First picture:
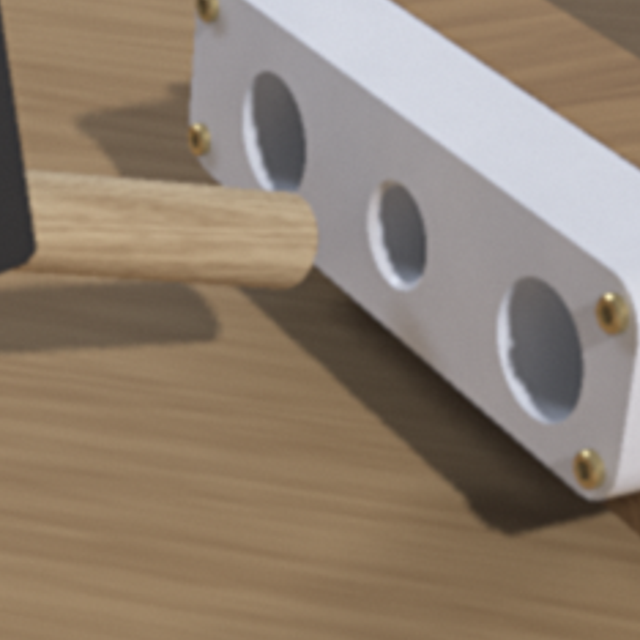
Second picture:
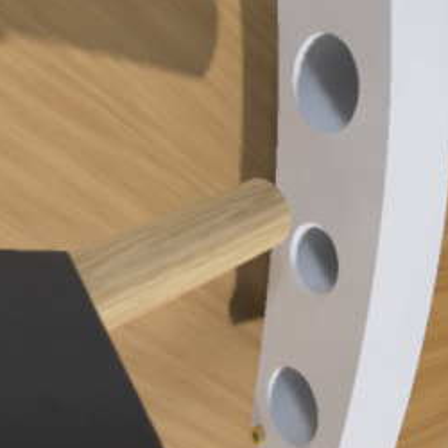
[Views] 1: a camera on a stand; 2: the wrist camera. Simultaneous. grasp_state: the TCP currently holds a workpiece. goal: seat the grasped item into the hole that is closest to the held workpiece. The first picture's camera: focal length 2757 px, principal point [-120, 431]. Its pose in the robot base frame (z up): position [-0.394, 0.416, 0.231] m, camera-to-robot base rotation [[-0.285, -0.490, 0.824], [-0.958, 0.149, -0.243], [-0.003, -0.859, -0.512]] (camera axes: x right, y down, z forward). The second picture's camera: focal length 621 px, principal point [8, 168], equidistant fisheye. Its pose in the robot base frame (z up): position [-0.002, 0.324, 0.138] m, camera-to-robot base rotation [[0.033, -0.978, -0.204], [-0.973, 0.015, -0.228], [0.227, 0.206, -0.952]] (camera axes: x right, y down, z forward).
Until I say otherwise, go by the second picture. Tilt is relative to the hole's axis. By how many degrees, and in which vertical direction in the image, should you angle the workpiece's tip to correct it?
11° down
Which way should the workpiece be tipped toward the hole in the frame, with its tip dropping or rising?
dropping
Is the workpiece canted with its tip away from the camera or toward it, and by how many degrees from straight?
Tip away from the camera, 13°
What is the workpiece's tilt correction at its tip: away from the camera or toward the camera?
The tip needs 13° toward the camera.
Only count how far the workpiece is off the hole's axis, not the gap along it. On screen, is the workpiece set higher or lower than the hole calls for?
higher
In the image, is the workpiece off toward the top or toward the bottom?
Top
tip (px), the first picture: [293, 241]
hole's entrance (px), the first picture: [397, 235]
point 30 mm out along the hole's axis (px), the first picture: [226, 268]
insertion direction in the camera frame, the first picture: [0.93, -0.19, 0.31]
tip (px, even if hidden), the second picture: [266, 210]
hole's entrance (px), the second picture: [313, 261]
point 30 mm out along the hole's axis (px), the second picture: [202, 285]
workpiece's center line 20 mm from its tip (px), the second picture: [205, 239]
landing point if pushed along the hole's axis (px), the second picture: [305, 204]
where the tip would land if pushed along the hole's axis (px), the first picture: [354, 229]
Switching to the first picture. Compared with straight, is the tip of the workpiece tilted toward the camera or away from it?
The tip is tilted 13° away from the camera.
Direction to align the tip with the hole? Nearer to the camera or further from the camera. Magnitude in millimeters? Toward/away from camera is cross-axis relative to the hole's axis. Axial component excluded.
12.9 mm nearer
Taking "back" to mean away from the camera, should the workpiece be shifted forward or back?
forward
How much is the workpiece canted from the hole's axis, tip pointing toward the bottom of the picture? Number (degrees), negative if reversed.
12
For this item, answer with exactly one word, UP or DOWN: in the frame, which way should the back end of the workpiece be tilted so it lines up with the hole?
DOWN
